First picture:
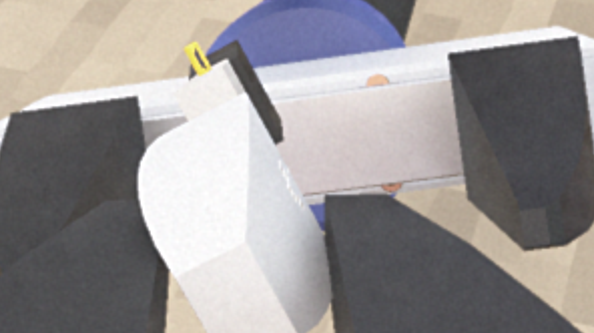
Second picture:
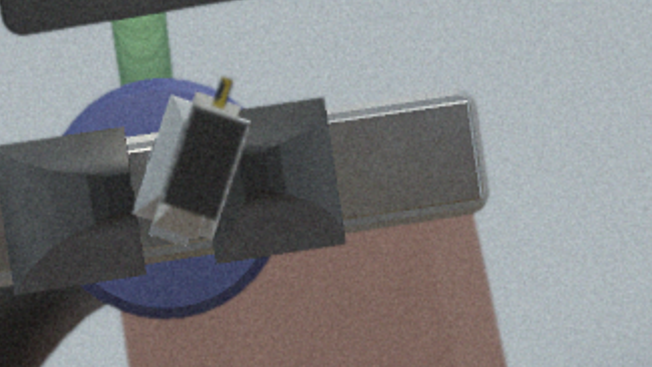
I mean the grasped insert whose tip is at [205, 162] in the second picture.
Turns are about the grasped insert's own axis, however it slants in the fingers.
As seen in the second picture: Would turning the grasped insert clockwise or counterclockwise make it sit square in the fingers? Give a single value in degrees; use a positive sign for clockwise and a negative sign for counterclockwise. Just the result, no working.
-27
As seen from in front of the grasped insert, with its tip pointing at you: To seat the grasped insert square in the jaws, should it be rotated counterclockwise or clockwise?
counterclockwise
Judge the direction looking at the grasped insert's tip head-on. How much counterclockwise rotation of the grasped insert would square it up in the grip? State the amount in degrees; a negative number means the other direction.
27
